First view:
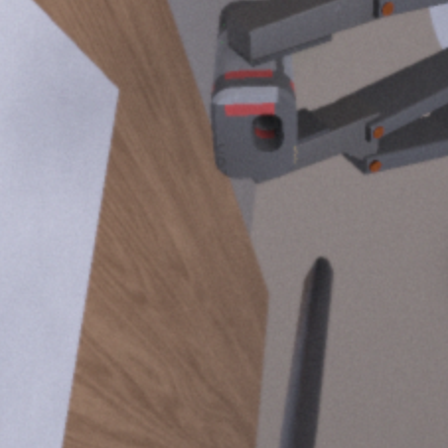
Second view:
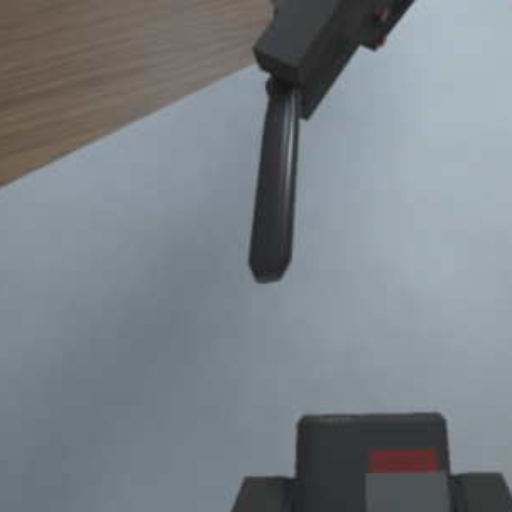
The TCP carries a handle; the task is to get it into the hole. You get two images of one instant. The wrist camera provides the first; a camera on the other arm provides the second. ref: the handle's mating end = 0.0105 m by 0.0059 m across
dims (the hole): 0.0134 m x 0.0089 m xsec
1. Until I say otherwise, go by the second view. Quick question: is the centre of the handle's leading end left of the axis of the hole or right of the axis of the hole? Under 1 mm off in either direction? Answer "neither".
Left

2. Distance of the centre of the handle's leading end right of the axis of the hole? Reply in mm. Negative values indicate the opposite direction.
-24.4

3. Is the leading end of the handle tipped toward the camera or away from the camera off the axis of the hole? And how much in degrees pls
11° toward

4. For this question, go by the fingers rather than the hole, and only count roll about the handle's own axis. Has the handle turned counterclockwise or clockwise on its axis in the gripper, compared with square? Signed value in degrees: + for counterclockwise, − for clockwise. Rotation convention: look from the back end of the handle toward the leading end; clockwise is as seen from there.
-22

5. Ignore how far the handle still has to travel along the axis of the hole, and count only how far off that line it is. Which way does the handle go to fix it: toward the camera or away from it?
Away from the camera, 10.6 mm.

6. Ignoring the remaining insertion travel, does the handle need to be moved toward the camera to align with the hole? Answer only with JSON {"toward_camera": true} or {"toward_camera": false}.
{"toward_camera": false}

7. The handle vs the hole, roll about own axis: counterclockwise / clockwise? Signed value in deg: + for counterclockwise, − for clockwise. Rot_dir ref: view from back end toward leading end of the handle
-22
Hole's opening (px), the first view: [267, 133]
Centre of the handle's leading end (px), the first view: [320, 264]
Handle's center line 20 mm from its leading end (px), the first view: [311, 331]
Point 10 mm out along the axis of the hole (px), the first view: [268, 156]
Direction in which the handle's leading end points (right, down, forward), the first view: [0.19, -0.53, 0.83]
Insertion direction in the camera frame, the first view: [0.00, -0.52, 0.85]
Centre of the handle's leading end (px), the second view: [268, 279]
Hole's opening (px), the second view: [378, 413]
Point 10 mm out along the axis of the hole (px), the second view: [377, 362]
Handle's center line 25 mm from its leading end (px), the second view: [276, 182]
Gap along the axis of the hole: 25.9 mm
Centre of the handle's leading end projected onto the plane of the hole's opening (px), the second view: [259, 415]
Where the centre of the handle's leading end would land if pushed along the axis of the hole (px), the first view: [312, 195]

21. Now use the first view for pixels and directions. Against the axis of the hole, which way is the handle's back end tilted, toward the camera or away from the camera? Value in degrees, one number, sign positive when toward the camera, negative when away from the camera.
0
